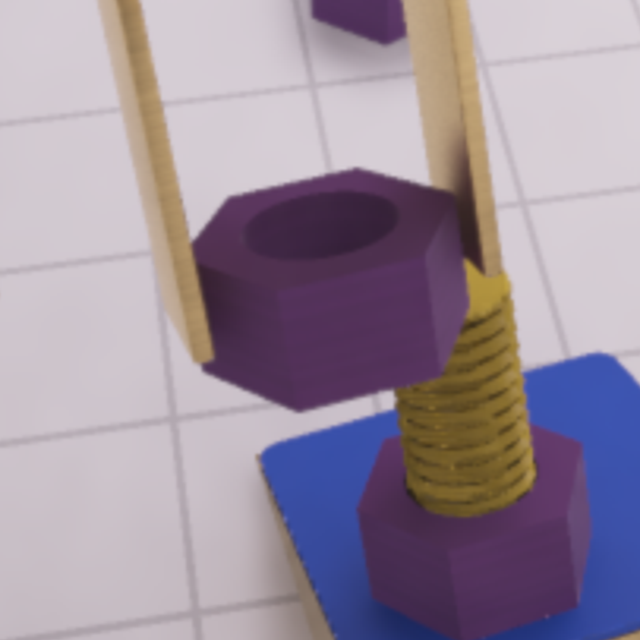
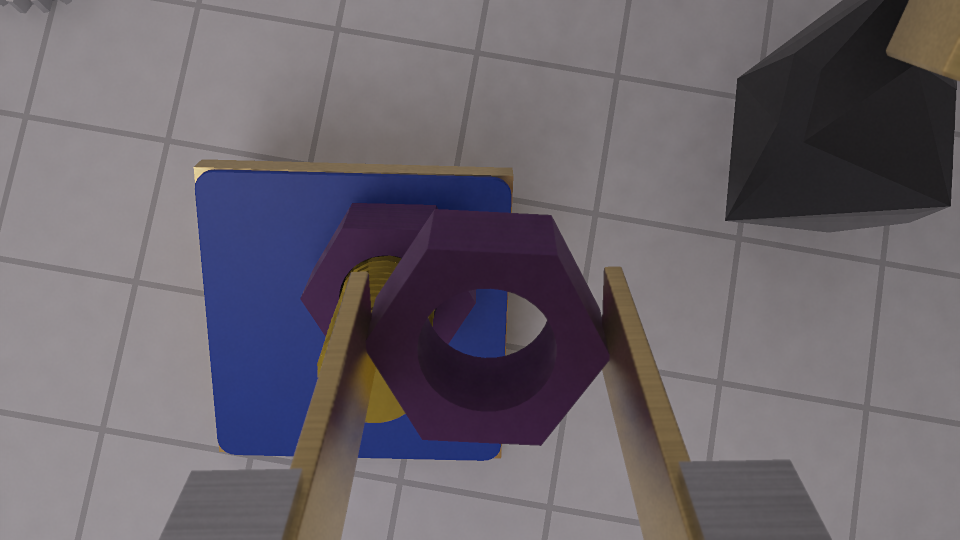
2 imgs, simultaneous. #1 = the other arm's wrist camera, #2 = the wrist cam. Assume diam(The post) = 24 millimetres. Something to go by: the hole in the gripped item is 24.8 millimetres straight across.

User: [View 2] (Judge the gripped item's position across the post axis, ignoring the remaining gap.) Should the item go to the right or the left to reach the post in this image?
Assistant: The left
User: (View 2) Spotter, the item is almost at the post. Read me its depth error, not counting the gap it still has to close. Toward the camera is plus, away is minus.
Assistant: +23.6 mm
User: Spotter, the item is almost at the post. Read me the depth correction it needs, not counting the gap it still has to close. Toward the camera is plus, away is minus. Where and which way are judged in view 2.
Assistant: -23.6 mm
